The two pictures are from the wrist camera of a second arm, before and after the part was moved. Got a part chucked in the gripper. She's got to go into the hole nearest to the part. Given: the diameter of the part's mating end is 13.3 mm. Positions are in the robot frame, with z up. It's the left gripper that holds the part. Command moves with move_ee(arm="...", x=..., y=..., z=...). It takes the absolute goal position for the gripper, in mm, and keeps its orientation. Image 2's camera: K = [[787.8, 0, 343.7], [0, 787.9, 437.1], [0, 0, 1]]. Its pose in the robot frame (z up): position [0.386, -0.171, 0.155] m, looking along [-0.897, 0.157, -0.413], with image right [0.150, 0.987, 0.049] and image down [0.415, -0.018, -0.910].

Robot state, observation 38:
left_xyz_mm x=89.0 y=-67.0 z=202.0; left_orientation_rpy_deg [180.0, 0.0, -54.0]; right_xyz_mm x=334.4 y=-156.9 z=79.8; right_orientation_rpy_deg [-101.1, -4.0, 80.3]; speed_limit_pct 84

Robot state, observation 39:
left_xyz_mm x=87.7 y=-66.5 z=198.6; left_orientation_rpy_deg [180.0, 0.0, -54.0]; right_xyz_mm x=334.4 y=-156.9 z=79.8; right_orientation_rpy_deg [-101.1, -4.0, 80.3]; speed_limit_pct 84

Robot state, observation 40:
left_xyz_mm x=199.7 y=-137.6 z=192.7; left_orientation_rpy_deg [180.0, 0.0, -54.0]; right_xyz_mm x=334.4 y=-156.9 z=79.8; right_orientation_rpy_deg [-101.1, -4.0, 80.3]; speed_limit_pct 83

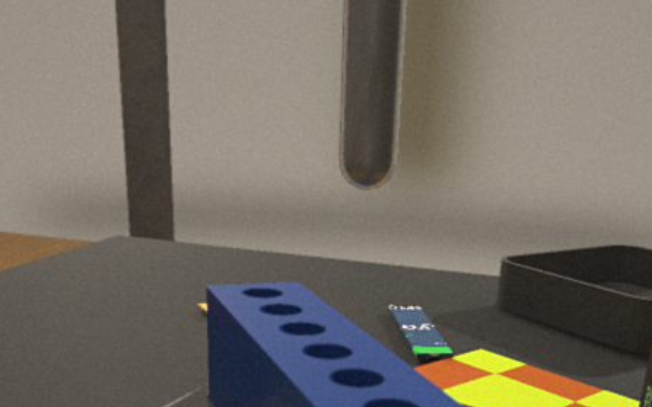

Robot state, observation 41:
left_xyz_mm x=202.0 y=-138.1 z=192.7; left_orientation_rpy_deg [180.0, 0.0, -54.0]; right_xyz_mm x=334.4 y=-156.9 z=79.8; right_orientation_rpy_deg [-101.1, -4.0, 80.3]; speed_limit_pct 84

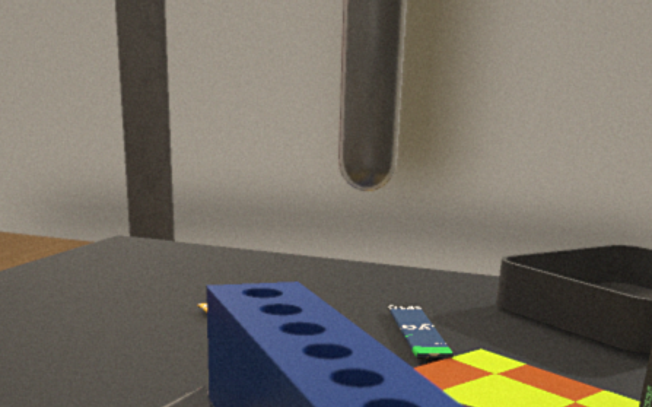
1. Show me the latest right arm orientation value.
[-101.1, -4.0, 80.3]
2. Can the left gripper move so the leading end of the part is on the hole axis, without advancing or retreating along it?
move_ee(arm="left", x=203.6, y=-138.0, z=192.7)
